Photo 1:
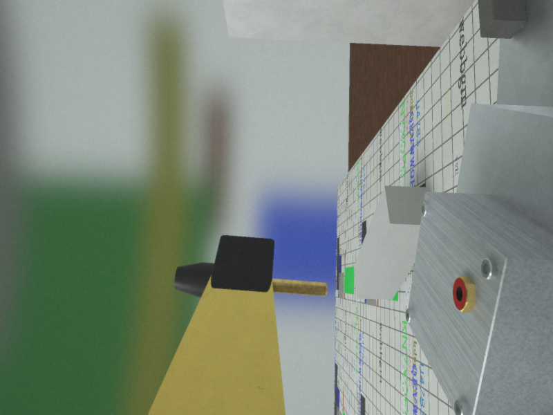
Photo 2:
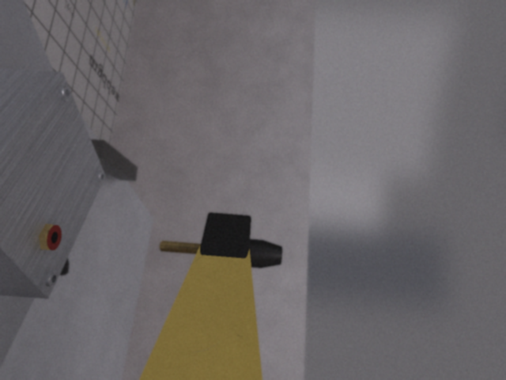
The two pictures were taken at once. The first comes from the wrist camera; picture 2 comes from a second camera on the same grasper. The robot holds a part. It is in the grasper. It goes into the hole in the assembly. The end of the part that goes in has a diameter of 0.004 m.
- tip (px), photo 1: (327, 289)
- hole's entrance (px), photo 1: (459, 293)
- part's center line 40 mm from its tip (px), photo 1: (189, 278)
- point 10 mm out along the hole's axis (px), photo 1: (425, 292)
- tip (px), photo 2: (160, 245)
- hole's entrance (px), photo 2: (54, 237)
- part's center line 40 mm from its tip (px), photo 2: (271, 254)
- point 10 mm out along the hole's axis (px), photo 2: (81, 239)
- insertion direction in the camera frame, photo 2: [-1.00, -0.07, 0.03]
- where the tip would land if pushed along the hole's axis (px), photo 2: (53, 238)
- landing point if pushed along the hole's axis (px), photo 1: (460, 295)

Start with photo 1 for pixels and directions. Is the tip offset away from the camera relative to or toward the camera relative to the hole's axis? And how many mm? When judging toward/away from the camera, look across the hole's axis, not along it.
0 mm

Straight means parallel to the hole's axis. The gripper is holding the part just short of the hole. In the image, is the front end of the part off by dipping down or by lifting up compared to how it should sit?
down
